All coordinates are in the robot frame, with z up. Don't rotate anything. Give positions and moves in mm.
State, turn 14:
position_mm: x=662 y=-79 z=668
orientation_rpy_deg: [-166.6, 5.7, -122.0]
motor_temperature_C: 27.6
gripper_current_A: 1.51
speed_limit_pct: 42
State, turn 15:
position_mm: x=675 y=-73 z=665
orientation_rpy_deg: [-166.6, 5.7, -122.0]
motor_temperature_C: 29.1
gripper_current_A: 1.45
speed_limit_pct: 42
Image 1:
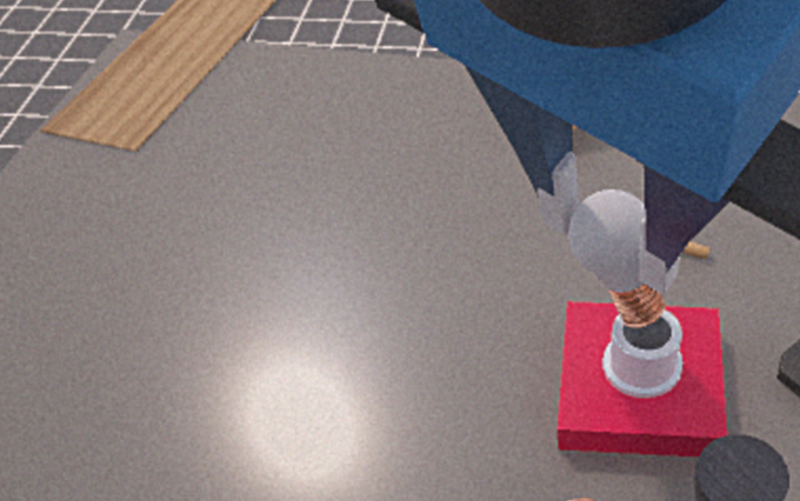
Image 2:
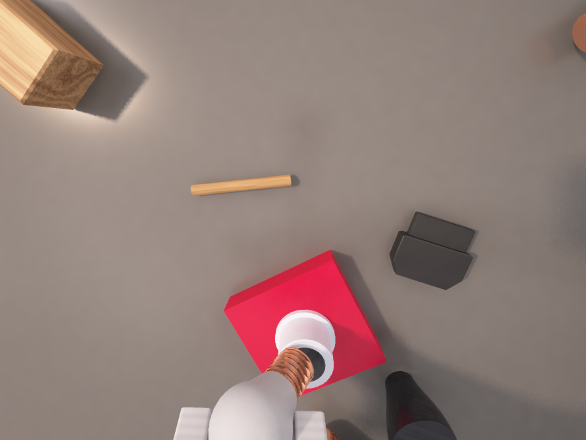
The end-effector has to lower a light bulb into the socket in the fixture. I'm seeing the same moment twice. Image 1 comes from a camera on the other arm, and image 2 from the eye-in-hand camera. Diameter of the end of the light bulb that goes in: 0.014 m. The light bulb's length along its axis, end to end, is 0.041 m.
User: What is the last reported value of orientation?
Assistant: [-166.6, 5.7, -122.0]

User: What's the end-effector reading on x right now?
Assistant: 675 mm

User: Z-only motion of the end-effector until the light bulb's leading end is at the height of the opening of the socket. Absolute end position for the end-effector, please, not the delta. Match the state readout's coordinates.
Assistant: x=675 y=-73 z=662

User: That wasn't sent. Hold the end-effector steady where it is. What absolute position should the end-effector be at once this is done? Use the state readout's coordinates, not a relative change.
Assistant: x=675 y=-73 z=665
